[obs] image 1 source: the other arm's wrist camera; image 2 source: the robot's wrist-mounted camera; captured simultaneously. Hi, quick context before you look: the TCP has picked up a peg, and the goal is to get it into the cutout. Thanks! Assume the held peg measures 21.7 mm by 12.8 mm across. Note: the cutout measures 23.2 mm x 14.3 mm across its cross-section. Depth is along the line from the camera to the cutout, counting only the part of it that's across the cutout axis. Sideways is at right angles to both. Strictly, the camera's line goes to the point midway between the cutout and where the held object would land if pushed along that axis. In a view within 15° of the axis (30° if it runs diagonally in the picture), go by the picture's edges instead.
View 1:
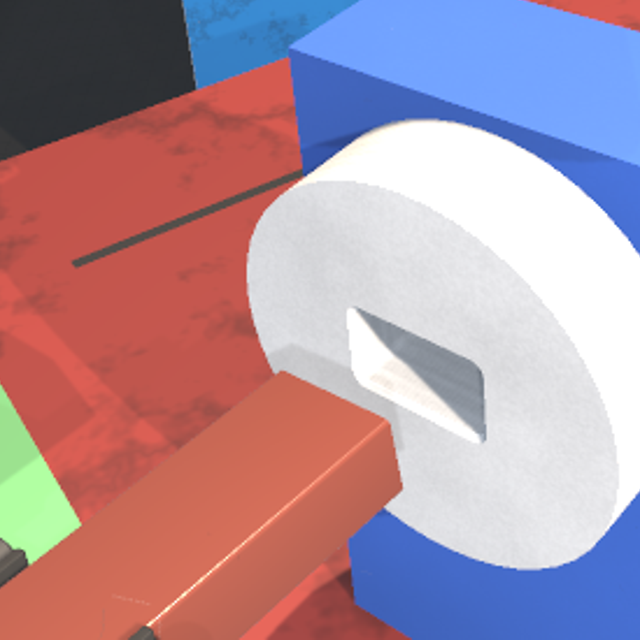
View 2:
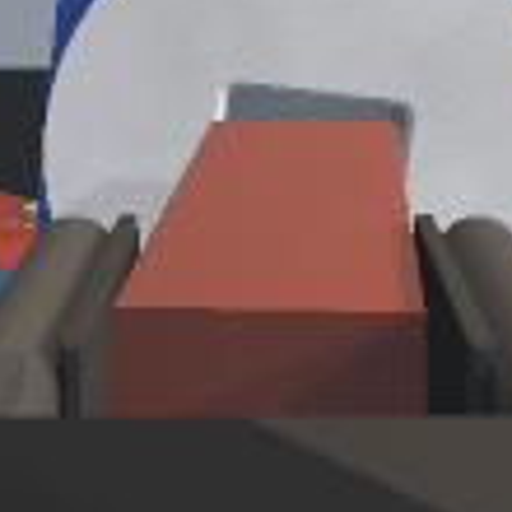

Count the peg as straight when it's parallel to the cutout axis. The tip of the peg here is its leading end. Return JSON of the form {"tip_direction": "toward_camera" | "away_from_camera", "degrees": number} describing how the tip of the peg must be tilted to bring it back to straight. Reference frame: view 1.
{"tip_direction": "away_from_camera", "degrees": 2}
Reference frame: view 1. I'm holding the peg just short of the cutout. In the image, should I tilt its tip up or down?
Up
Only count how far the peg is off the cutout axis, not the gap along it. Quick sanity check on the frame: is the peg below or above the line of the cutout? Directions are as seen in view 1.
Above
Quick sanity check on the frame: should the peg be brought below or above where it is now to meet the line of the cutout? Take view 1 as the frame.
Below
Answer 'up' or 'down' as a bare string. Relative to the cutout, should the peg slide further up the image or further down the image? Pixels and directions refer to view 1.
down
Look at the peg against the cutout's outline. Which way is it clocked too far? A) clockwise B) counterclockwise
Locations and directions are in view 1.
B
